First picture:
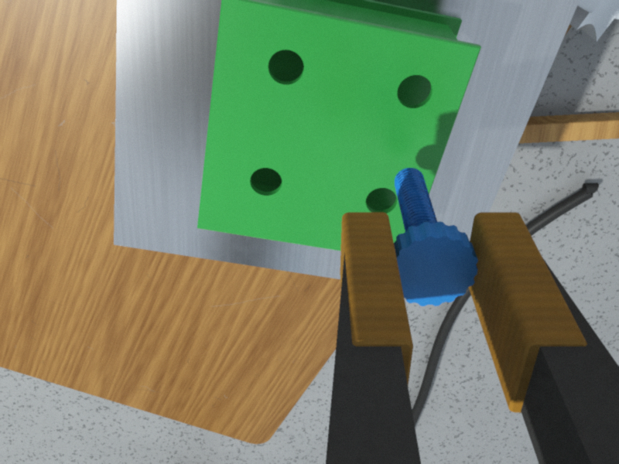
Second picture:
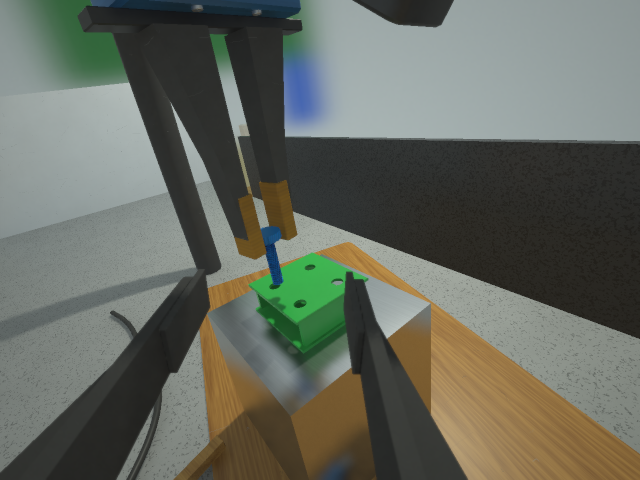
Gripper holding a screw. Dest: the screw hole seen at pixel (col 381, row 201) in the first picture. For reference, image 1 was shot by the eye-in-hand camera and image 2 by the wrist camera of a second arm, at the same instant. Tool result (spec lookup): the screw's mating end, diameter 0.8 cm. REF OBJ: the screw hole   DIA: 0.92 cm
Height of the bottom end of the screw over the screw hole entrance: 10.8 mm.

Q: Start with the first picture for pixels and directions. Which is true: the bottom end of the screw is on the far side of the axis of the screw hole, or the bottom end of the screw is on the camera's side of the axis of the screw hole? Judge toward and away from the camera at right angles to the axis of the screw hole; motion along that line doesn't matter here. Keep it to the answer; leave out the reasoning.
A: Camera's side

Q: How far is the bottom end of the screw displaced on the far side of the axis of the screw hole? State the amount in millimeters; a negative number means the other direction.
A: -11

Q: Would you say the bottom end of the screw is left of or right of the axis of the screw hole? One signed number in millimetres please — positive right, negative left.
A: 9

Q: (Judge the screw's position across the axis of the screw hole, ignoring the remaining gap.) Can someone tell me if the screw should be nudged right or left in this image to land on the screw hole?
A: It should be nudged left.
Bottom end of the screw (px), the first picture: (408, 179)
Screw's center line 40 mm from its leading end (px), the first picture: (433, 272)
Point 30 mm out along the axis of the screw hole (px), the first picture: (392, 263)
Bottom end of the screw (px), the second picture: (278, 282)
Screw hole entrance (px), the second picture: (274, 285)
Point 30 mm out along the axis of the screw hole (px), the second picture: (266, 251)
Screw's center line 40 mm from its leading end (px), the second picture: (265, 232)
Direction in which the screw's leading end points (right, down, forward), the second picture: [0.15, 0.89, 0.42]
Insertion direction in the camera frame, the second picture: [0.15, 0.89, 0.42]
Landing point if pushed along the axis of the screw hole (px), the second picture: (281, 294)
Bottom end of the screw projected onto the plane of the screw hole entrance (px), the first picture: (403, 161)
